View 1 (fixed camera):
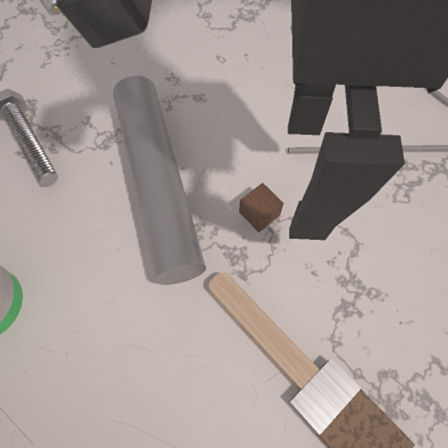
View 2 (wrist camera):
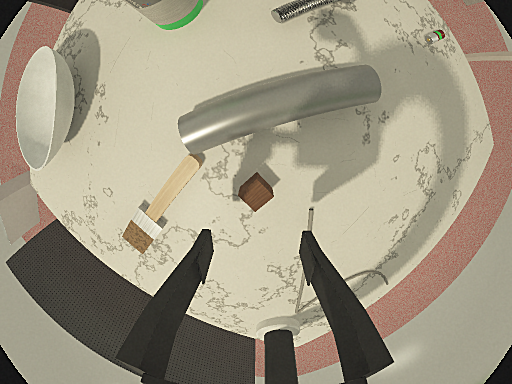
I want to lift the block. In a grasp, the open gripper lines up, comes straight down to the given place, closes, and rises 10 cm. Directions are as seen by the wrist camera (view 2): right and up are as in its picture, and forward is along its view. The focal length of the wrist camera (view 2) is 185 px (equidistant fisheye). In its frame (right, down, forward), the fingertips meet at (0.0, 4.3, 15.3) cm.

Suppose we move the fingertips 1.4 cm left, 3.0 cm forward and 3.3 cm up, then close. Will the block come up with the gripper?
Yes
